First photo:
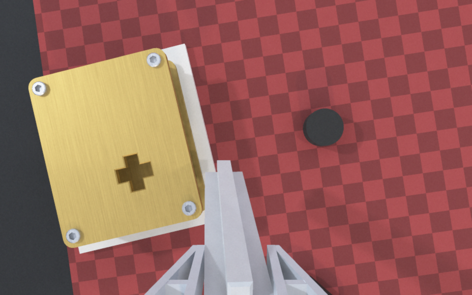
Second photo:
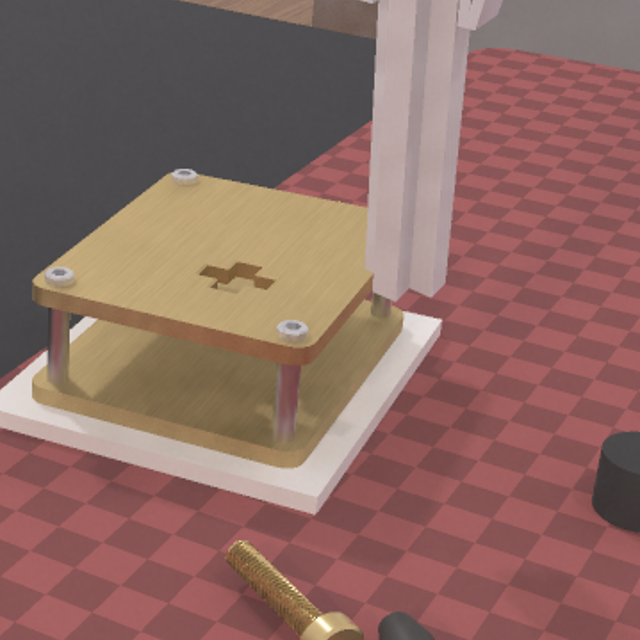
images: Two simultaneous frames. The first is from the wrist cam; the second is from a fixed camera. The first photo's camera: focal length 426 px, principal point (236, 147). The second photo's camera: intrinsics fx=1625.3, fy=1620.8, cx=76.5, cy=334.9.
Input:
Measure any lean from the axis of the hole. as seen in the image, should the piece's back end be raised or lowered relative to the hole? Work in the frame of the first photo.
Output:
it should be raised.

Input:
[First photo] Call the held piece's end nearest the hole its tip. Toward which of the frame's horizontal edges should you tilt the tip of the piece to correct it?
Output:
Toward the bottom edge

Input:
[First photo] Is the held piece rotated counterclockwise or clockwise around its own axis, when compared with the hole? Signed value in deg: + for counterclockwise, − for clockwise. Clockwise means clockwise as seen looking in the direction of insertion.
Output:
-14

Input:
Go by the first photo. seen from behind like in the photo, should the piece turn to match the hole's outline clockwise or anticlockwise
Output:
anticlockwise

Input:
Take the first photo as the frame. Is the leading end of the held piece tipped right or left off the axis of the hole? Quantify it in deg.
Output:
left, 6°

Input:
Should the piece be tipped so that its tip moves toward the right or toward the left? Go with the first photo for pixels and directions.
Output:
Its tip should move toward the right.

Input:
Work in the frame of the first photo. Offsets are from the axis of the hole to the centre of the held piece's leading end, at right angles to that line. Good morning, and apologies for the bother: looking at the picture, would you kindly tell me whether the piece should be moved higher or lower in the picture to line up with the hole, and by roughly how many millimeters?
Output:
Higher, by 1.4 mm

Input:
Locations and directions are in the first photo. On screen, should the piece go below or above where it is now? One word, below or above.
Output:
above
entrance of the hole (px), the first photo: (133, 172)
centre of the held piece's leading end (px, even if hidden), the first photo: (223, 177)
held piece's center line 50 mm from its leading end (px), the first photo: (230, 231)
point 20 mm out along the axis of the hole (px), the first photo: (120, 174)
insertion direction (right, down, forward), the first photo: [0.04, 0.02, 1.00]
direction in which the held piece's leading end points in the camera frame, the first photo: [-0.07, -0.26, 0.96]
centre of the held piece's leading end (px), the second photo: (404, 278)
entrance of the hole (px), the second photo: (236, 275)
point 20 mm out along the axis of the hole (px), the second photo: (242, 192)
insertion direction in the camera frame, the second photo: [-0.02, 0.89, 0.45]
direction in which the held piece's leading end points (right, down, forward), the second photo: [0.08, 0.73, 0.68]
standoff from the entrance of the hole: 13.1 mm
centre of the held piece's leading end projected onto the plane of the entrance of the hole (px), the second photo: (397, 335)
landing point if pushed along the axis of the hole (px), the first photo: (225, 175)
